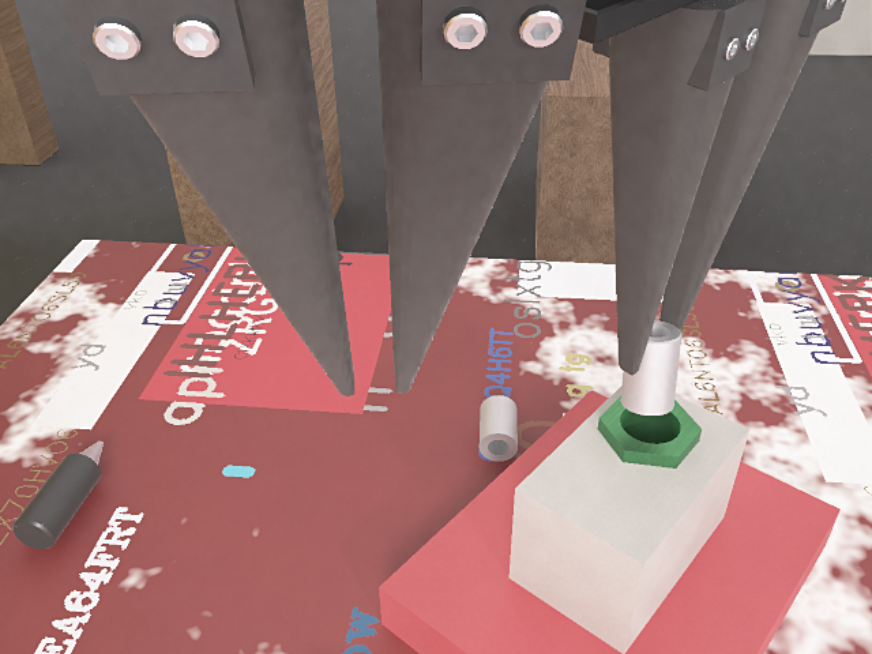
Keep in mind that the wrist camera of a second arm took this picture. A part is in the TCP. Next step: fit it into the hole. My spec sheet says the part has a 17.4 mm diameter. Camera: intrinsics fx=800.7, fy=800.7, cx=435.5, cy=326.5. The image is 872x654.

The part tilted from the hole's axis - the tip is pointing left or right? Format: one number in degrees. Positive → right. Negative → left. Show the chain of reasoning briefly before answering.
Tip at [647, 402]
20 mm back along its center line: [652, 349]
If it were straight, that would be at [656, 355]
The difference has a component of 4.9 px left
At about 3.2 px/mm, that's 4.9 / 3.2 = 1.5 mm
Its top leans asin(1.5 / 20) = 4° that way, so its tip points right
Answer: +4

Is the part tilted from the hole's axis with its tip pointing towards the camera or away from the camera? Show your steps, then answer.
If it were straight, the part would be seen about 51° from end-on
It's seen about 60° from end-on
Its top leans 60 - 51 = 9° away from the camera, so its tip points towards the camera
Answer: towards

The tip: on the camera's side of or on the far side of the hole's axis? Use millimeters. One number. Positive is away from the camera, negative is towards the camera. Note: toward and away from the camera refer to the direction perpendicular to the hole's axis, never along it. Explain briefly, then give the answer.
Tip at [647, 402], hole at [650, 423]
Gap along the axis ≈ 12.3 mm
Pushed straight in, it lands at [642, 429]
Its miss has a component of 7.7 px towards the camera
Scale that way ≈ 1.9 px/mm
Offset = 7.7 / 1.9 = 4.1 mm
Answer: -4.1
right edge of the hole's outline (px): [680, 429]
